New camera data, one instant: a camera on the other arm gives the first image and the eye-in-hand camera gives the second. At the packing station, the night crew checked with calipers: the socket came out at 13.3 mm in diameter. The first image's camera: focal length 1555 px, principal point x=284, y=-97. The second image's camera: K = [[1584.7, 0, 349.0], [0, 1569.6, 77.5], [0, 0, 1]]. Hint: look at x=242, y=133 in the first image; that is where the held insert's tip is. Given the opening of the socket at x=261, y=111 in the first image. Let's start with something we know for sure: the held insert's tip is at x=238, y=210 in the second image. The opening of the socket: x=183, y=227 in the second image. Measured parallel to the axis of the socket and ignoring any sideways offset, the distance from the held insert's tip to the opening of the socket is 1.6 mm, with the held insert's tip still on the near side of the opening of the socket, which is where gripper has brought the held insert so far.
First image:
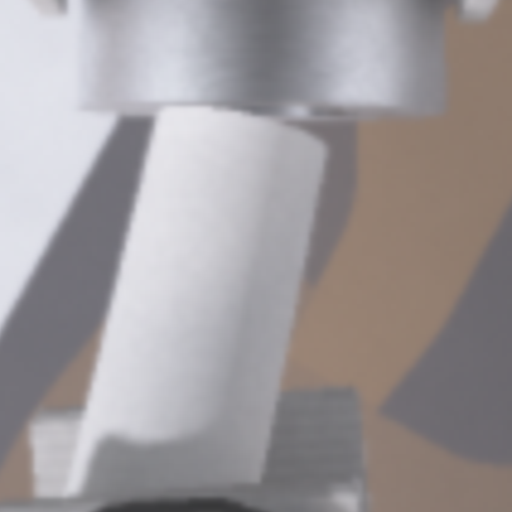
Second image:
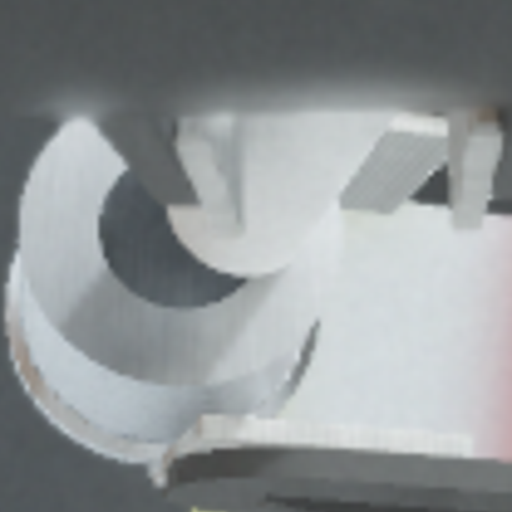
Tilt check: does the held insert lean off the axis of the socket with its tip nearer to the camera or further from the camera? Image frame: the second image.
nearer
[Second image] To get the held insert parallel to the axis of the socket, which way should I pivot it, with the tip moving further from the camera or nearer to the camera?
further
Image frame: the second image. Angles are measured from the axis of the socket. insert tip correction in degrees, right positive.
8.6
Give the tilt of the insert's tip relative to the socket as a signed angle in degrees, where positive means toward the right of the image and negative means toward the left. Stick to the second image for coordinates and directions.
-8.6°
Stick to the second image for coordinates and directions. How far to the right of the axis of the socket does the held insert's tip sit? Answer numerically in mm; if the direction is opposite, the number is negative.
4
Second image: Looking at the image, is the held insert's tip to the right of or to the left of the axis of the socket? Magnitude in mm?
right, 4 mm
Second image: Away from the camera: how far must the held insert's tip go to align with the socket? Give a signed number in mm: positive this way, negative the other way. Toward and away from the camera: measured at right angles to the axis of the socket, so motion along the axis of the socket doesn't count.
-2
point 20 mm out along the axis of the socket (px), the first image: x=256, y=412
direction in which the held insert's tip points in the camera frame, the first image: [0.20, -0.91, 0.36]
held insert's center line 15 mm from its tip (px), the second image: x=301, y=110
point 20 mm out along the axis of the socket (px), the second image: x=205, y=133
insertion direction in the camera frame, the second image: [-0.17, 0.41, 0.90]
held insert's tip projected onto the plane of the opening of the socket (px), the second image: x=236, y=217
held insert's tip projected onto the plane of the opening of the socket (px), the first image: x=242, y=108
